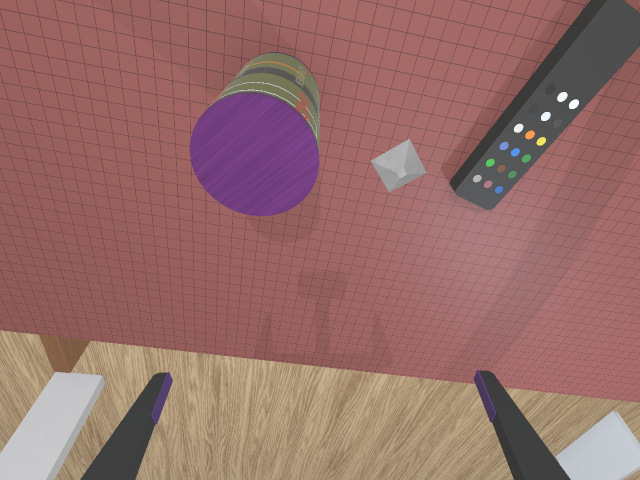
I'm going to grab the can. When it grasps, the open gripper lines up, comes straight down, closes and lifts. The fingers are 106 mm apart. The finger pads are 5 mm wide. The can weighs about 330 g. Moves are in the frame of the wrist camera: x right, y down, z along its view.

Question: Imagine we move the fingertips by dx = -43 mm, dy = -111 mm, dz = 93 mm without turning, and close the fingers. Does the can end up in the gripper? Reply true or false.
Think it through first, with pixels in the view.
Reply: Open fingertips: (163, 136) and (337, 134)
Their height above the table: 81 mm
Way in: clear.
The fingers overlap it by 41 mm from their tips.
Width at the pads: 65 mm
Once gripped, the pads press on it head-on.
Weight: about 330 g
Center of mass: (268, 123), 1 mm horizontally from the middle of where it's gripped
The pads can hold that.
Answer: true
